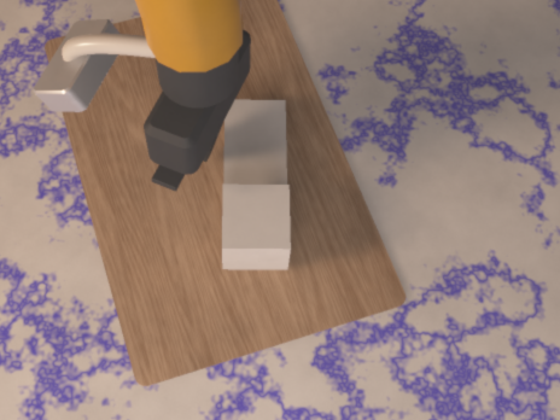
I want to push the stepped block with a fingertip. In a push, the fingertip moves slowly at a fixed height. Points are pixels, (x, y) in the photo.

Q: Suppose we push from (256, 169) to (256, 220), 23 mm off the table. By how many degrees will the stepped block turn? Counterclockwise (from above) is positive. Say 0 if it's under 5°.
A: 0

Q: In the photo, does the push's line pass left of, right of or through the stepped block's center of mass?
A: Through it

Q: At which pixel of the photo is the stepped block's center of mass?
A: (255, 194)

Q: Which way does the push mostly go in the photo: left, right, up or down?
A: down
